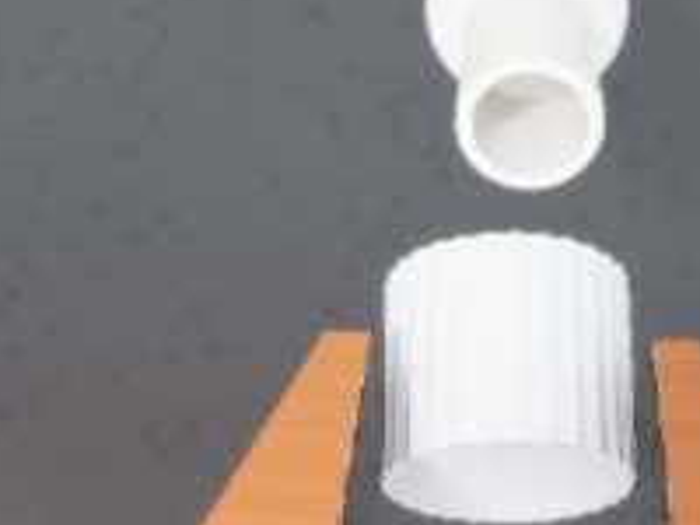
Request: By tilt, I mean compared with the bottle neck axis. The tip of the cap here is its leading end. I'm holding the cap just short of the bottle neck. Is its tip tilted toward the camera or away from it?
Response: Toward the camera.
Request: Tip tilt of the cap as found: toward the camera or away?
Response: As found, the tip is tilted 32° toward the camera.
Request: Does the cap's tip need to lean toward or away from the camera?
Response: It needs to lean away from the camera.
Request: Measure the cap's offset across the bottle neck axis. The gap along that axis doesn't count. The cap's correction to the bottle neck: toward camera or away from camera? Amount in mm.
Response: Toward camera, 2.0 mm.
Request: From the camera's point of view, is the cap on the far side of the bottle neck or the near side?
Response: The far side
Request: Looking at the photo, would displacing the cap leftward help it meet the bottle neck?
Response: No
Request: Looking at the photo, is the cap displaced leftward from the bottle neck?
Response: Yes
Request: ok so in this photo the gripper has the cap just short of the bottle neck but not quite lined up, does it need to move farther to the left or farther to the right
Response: farther to the right
